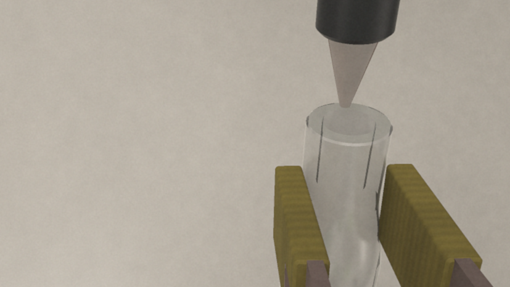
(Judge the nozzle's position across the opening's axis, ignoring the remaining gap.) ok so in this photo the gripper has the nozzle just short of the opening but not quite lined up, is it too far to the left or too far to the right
too far to the left
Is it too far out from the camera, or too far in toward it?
Too far in toward the camera, 1.3 mm.
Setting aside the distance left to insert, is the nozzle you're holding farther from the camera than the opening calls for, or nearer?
Nearer
